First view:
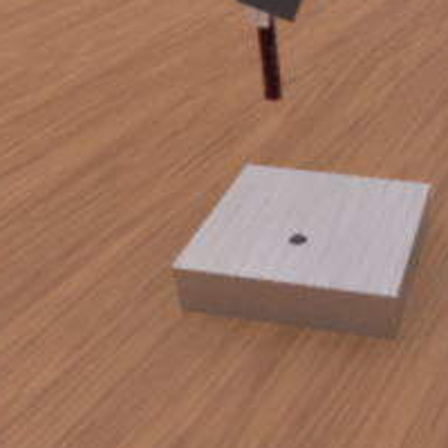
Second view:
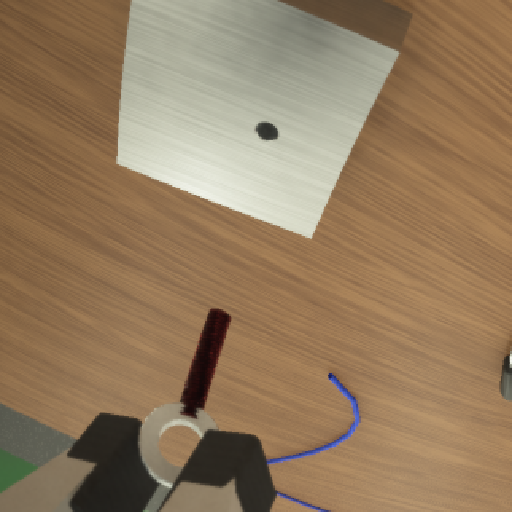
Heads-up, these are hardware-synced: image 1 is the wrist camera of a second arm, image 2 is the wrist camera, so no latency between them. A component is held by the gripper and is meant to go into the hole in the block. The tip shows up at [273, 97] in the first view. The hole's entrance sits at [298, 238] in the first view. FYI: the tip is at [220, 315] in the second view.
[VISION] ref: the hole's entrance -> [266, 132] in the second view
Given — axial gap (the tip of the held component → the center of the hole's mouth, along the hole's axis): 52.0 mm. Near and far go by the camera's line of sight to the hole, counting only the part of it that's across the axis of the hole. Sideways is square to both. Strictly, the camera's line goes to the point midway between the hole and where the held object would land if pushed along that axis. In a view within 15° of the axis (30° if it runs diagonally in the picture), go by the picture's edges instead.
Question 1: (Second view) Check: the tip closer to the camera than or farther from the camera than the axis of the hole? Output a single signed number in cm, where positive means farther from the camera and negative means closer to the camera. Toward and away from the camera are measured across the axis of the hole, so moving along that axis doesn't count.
0.0
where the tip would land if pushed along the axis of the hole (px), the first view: [290, 249]
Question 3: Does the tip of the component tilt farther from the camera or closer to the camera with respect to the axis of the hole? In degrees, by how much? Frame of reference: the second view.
0°
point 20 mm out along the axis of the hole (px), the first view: [292, 186]
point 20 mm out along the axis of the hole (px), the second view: [240, 188]
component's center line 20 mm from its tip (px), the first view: [265, 25]
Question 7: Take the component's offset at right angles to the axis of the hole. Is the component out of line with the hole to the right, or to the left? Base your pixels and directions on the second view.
right
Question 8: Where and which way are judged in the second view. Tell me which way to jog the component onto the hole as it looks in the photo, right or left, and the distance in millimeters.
Left, 6 millimeters
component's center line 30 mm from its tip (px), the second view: [178, 456]
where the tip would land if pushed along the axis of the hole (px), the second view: [287, 141]
